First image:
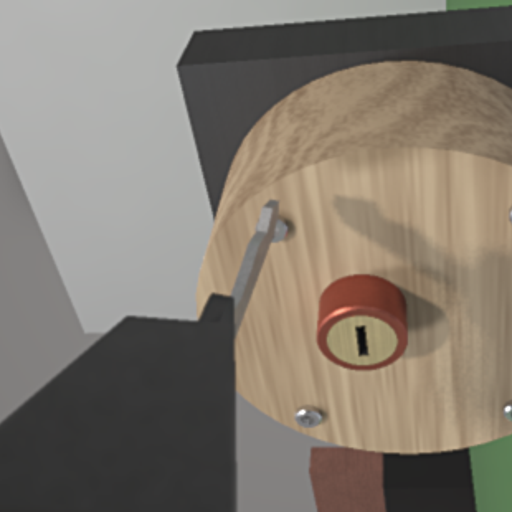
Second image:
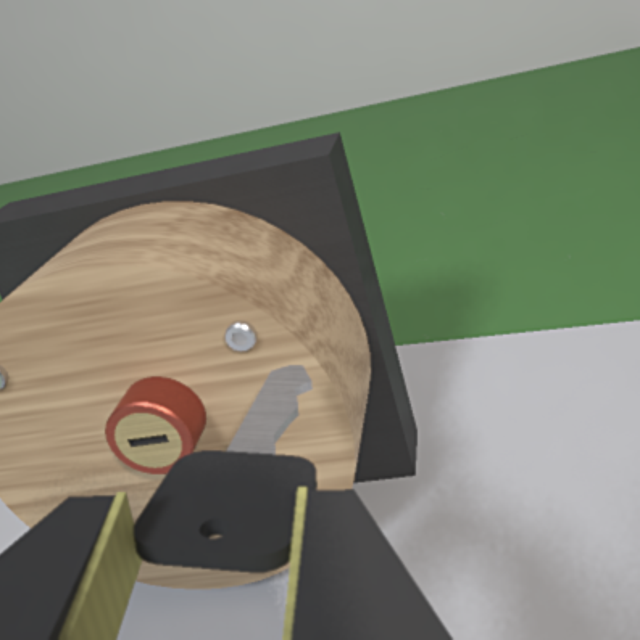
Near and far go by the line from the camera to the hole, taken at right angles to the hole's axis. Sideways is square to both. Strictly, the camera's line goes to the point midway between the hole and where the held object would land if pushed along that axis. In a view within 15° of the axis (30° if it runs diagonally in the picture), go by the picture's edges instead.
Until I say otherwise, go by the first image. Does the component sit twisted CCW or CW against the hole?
It sits twisted 12° CW.

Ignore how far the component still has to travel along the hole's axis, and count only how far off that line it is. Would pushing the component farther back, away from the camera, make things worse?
No

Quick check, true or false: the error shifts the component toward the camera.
True

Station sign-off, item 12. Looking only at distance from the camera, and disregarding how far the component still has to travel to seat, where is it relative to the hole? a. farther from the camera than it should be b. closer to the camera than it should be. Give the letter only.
b

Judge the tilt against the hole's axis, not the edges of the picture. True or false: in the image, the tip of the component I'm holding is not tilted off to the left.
True

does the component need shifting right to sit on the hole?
yes

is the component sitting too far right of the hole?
no

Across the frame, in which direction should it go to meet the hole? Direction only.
right
